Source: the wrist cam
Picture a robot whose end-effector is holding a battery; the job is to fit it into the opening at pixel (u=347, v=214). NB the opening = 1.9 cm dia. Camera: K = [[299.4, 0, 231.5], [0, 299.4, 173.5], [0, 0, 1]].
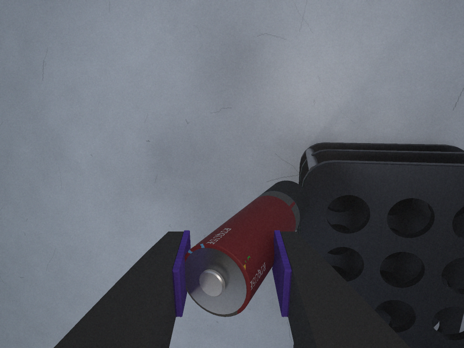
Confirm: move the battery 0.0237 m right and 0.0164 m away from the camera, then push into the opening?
Not yet. Tilt the battery's tail end 13 deg right and 7 deg away from the camera, pivoting on its tip. Then make that move, and slide it straight in.
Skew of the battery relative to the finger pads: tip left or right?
right
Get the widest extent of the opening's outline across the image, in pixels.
44
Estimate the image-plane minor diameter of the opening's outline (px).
38
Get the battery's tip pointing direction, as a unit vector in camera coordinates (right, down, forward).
[0.43, -0.20, 0.88]
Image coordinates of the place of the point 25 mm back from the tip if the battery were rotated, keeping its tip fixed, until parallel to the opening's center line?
[286, 227]
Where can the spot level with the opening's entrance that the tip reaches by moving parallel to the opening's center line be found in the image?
[288, 190]
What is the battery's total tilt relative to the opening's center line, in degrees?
15
